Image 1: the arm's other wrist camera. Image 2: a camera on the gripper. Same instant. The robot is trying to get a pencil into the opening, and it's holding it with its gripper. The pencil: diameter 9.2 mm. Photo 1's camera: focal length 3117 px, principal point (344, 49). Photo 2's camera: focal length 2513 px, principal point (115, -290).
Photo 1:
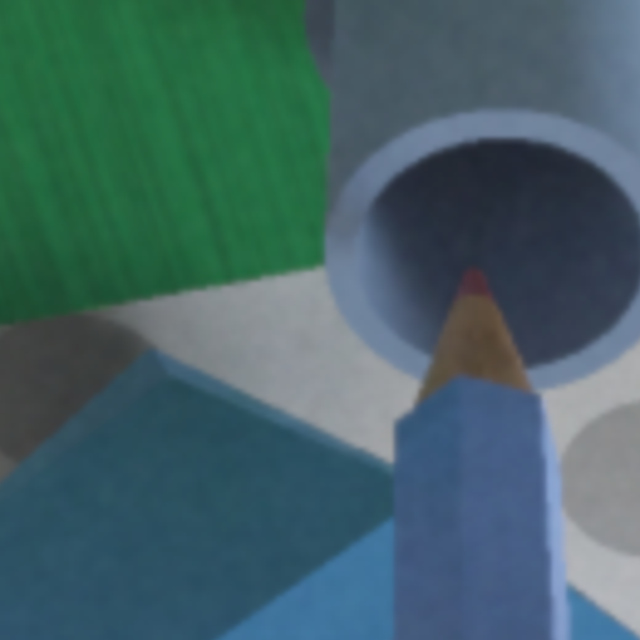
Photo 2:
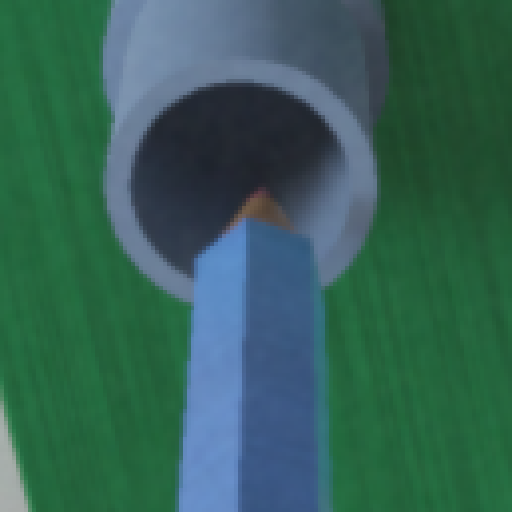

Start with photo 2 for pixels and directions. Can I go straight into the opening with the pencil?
Yes. It's lined up and straight, so push it straight in.
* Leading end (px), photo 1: (473, 275)
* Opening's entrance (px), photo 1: (501, 256)
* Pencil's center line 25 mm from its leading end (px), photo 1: (480, 572)
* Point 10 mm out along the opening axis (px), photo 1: (505, 365)
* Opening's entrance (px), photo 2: (240, 186)
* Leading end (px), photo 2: (262, 194)
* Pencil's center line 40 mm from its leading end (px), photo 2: (257, 460)
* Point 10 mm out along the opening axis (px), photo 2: (238, 241)
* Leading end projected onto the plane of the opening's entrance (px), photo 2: (262, 186)
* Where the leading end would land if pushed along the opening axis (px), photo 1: (472, 258)
